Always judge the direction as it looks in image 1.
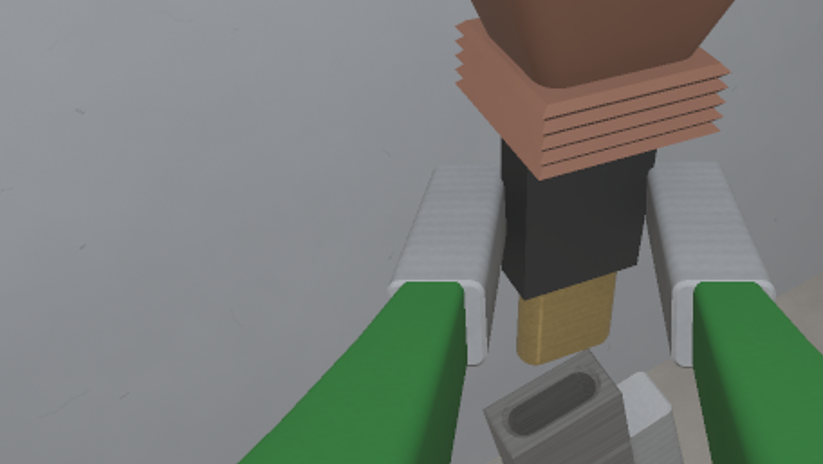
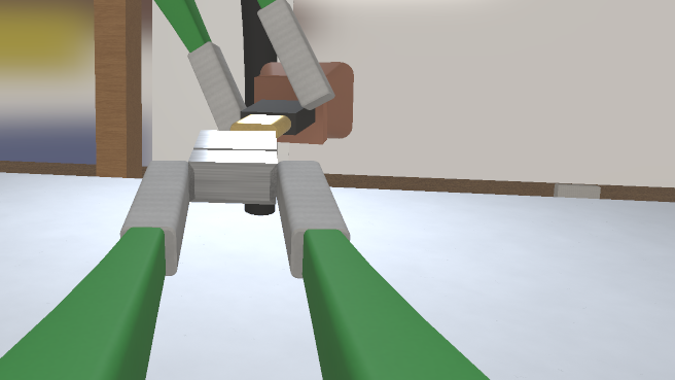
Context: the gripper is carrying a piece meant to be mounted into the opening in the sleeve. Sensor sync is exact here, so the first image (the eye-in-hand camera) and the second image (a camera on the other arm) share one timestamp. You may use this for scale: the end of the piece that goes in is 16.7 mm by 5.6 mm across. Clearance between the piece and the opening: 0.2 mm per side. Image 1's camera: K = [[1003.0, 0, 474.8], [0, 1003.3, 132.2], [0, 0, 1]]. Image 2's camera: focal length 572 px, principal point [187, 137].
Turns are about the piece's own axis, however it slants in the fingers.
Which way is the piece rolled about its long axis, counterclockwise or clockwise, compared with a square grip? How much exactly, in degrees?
29° counterclockwise
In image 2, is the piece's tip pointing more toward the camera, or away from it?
toward
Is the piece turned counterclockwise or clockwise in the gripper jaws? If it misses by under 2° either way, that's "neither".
counterclockwise
